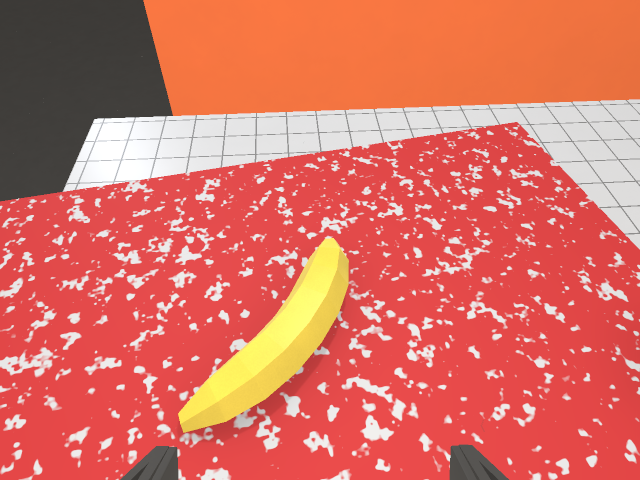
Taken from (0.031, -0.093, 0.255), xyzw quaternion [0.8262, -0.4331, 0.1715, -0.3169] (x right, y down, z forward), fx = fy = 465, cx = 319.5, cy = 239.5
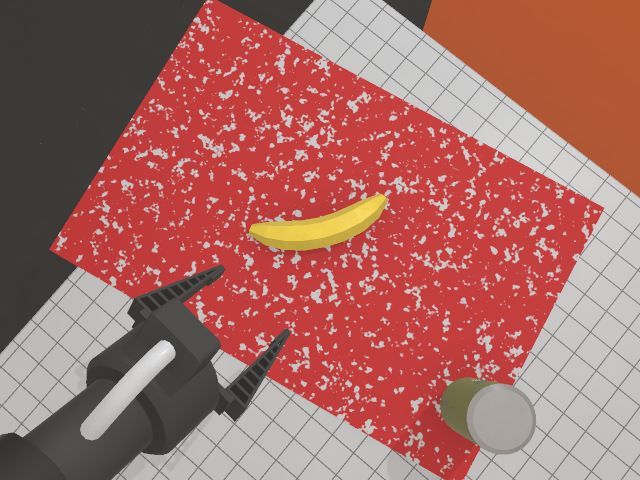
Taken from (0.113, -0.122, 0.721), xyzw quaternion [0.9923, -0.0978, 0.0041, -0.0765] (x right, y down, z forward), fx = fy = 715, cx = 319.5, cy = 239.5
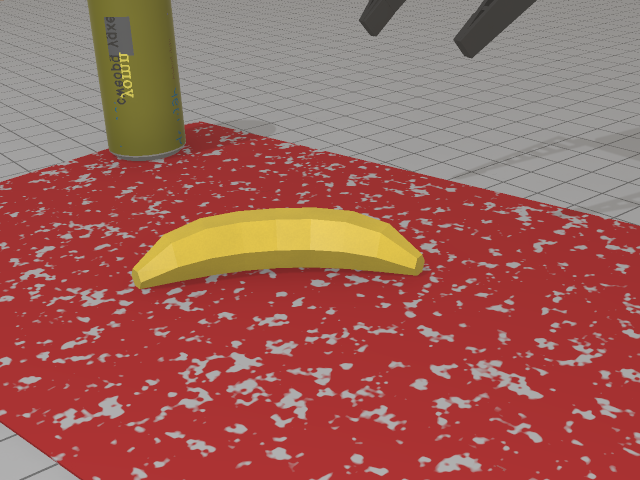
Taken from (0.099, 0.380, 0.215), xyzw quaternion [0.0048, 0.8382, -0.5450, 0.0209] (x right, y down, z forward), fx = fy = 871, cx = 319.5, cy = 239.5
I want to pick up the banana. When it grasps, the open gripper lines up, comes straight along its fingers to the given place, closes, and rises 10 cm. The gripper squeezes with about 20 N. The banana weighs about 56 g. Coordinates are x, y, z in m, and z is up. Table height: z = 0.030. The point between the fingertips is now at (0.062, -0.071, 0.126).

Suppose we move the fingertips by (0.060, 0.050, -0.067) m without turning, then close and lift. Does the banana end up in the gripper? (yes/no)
no

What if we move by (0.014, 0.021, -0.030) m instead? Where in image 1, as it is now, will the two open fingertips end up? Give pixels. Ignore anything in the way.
(182, 420) and (388, 420)
